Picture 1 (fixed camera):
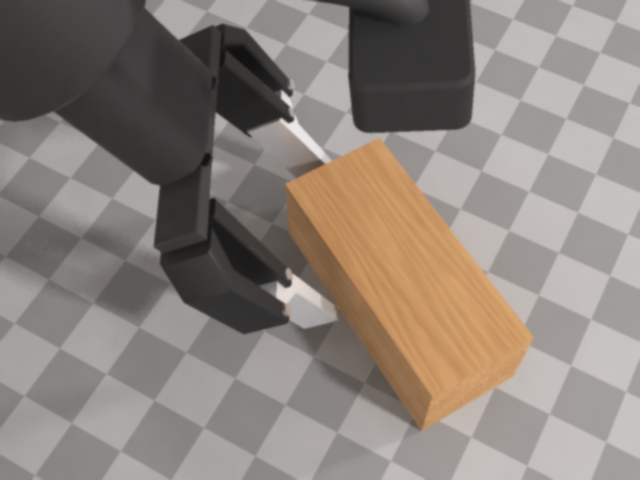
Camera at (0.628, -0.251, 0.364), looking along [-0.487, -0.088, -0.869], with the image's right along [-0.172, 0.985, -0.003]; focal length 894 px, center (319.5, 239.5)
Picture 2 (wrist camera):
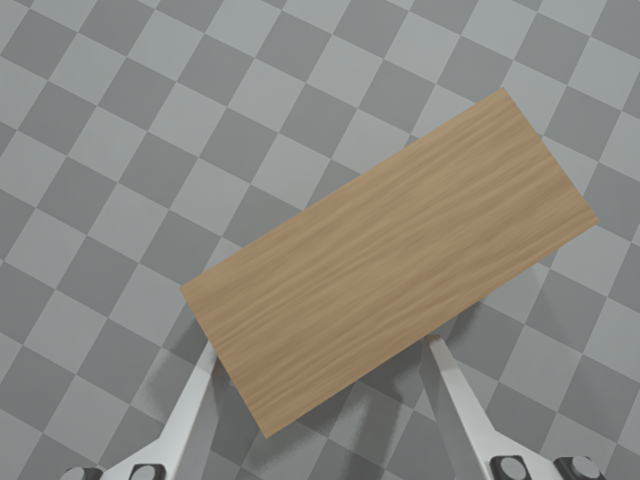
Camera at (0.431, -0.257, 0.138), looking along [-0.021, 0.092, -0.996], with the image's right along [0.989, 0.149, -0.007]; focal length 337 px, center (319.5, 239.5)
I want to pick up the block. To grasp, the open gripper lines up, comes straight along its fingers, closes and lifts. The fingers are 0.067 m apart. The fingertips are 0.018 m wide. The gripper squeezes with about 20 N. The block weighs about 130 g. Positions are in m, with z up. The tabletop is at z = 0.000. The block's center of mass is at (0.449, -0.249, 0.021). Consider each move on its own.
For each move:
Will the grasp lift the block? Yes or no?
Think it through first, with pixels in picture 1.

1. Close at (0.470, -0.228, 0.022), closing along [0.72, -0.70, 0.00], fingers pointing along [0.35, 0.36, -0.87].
Open fingertips: (380, 374) and (504, 288)
Their height above the table: 0.022 m
Way in: clear.
The fingers overlap it by 0.028 m from their tips.
Width at the pads: 0.049 m
Once gripped, the pads press on it head-on.
Weight: about 130 g
Center of mass: (399, 279)
The pads can hold that.
Answer: Yes

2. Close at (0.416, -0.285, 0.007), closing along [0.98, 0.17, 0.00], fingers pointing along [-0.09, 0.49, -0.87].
Open fingertips: (329, 160) and (330, 284)
Their height above the table: 0.007 m
Way in: a finger hits the block at (328, 265).
Answer: No
